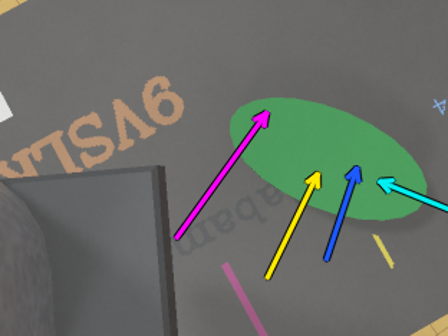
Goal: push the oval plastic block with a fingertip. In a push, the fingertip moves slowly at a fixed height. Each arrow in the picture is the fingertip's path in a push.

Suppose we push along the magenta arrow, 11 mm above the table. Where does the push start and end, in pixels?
From (176, 237) to (266, 113)

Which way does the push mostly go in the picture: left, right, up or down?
up

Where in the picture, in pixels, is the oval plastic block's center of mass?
(324, 159)

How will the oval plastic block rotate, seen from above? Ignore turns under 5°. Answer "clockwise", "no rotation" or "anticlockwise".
clockwise
